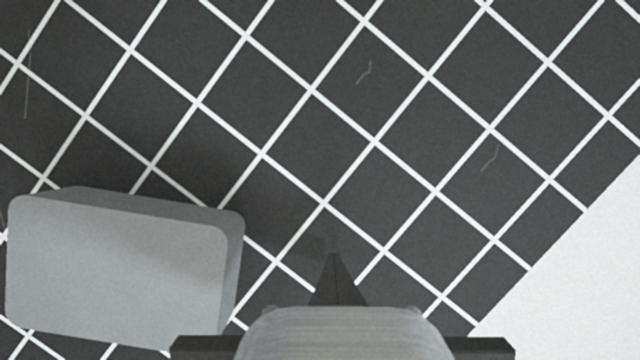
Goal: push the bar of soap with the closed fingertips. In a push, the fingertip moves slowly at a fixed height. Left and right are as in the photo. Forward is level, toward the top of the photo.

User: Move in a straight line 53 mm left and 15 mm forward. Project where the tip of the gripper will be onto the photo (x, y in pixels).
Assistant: [218, 230]

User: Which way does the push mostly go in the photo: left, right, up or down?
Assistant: left

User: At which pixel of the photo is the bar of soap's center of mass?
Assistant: [134, 265]

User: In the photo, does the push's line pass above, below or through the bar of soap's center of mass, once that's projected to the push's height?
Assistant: Above it

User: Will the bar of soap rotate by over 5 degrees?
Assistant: Yes.
